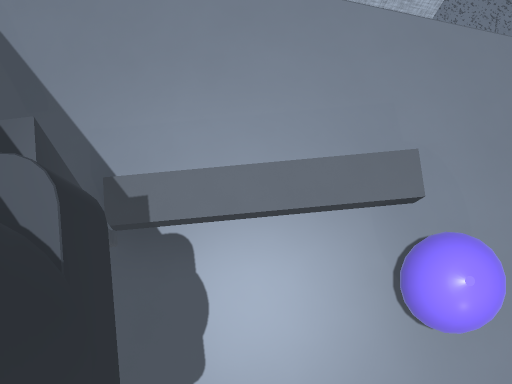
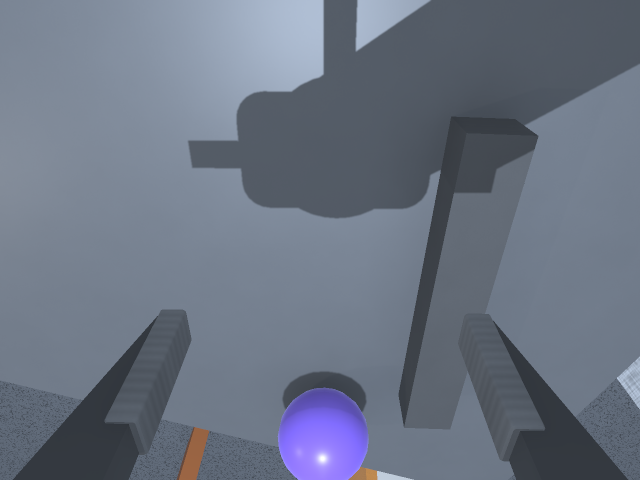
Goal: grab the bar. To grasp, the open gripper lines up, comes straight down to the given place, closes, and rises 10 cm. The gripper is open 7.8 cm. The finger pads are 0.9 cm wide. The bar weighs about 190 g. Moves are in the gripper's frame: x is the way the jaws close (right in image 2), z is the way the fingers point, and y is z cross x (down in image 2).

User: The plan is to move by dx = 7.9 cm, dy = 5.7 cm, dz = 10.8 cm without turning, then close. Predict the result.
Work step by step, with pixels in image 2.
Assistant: Open fingertips: (395, 273) and (532, 275)
Their height above the table: 2.6 cm
Way in: clear.
The fingers overlap it by 0.3 cm from their tips.
Width at the pads: 3.3 cm
Once gripped, the pads press on it head-on.
Weight: about 190 g
Center of mass: (450, 298), 2.7 cm horizontally from the middle of where it's gripped
The pads can hold that.
Answer: It's held firmly, and lifts cleanly.
